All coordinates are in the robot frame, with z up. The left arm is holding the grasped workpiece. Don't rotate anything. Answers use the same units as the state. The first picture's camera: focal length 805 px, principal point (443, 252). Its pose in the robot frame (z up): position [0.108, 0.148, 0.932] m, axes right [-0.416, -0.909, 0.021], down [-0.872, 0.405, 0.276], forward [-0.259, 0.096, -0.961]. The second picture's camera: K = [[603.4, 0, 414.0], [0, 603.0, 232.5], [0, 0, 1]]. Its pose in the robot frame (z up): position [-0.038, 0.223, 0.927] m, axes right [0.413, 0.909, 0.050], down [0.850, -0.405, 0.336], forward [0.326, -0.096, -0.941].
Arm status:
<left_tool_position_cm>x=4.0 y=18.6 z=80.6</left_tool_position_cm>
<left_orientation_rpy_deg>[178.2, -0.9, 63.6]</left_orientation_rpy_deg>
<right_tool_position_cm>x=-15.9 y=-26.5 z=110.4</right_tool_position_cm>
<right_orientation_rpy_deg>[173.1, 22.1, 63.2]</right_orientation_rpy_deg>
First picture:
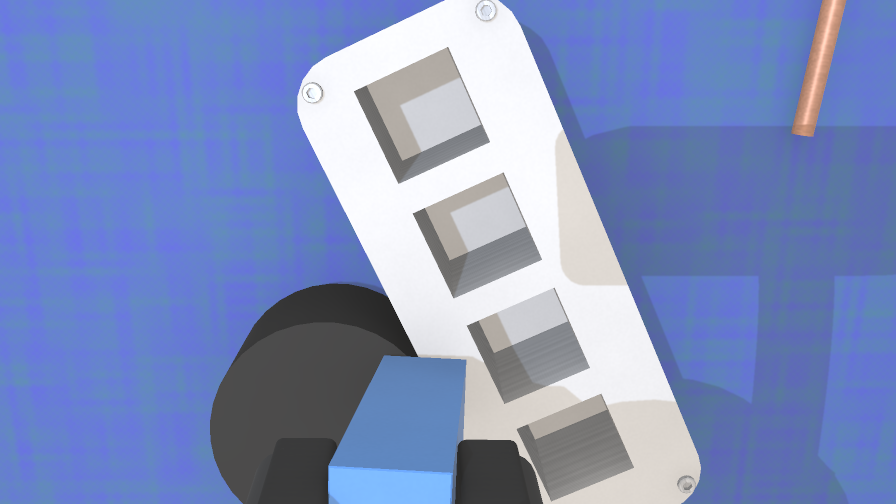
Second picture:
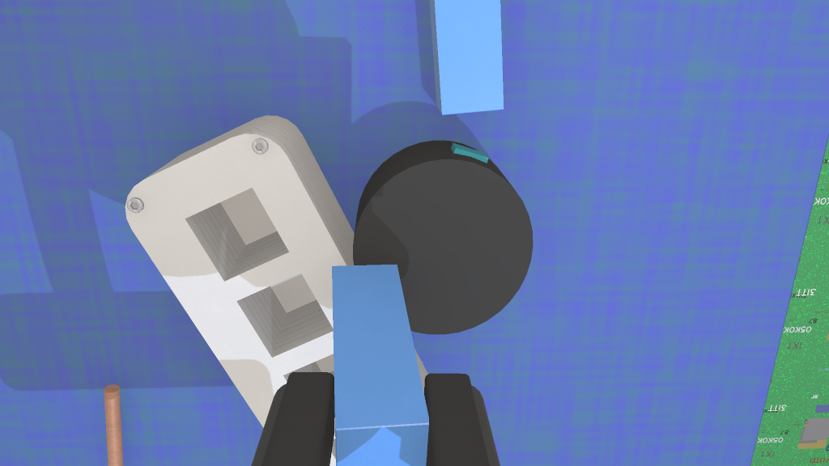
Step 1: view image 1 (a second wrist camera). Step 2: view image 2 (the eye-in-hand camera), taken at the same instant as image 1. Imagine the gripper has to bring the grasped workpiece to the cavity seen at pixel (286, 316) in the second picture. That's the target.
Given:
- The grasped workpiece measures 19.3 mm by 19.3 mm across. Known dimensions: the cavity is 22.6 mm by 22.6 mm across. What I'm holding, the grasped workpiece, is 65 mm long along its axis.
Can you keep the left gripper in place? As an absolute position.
x=4.0 y=18.6 z=80.6
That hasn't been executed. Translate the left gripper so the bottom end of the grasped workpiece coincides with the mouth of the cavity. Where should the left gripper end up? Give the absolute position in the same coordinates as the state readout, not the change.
x=3.9 y=15.9 z=80.1
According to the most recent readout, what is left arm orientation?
[178.2, -0.9, 63.6]
